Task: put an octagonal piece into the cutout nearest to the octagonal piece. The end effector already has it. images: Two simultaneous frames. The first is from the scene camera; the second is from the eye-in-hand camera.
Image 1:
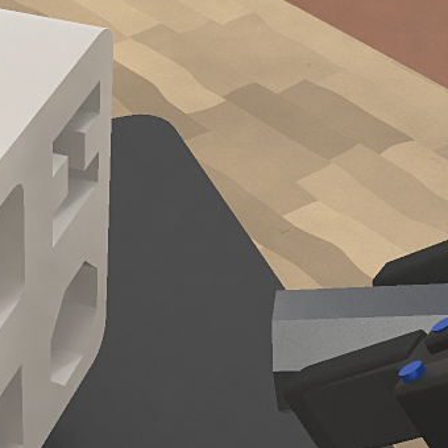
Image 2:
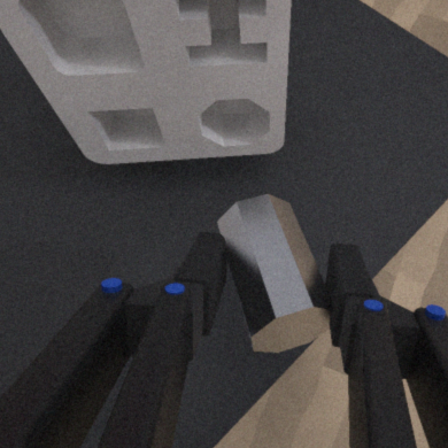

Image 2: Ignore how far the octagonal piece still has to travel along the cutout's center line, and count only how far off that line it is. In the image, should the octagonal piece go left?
Yes
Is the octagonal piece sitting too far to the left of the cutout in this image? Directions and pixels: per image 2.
No
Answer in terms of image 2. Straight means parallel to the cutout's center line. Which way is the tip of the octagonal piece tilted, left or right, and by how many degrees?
Left, 12 degrees
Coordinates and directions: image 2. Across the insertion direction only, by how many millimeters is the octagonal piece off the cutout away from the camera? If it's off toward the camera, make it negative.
-2.8 mm
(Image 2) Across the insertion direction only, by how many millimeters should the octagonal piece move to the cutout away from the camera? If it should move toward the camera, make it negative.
+2.8 mm
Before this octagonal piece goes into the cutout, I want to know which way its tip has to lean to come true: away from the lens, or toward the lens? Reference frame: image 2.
Toward the lens
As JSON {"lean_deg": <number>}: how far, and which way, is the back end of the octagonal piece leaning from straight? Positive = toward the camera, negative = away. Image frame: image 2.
{"lean_deg": 11}
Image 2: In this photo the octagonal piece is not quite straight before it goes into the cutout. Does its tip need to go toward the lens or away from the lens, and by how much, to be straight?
Toward the lens, 11°
